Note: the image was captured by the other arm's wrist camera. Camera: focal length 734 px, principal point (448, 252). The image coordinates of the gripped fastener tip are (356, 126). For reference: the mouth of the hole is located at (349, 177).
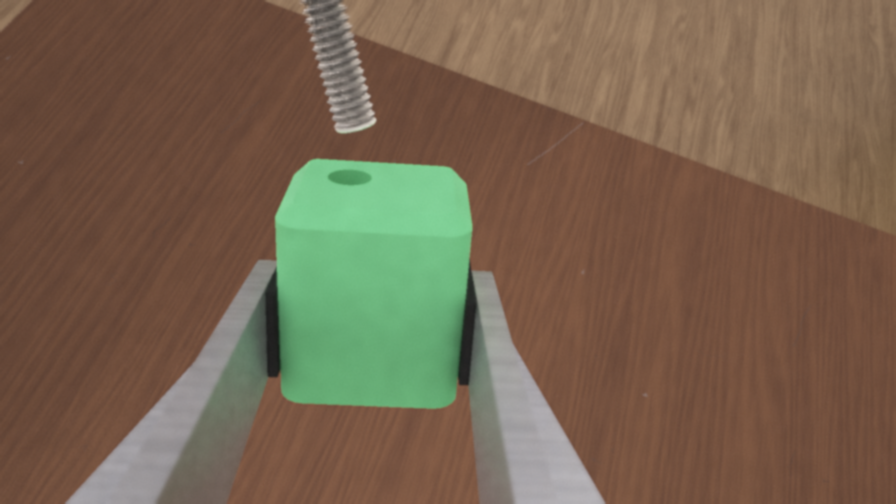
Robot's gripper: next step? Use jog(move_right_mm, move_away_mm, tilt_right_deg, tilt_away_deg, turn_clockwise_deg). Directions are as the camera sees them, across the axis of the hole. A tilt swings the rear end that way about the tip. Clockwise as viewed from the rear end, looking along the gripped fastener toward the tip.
jog(-0.8, -0.9, 16, -3, 0)

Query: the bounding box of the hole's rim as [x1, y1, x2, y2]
[327, 169, 371, 185]

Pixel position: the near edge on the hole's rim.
(349, 185)

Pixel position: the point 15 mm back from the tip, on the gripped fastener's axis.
(326, 16)

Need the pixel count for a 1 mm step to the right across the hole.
7.1

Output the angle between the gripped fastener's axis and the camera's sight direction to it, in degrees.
76.8°

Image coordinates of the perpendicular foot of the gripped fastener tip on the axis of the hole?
(350, 128)

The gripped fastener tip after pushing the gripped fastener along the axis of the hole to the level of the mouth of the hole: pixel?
(355, 175)
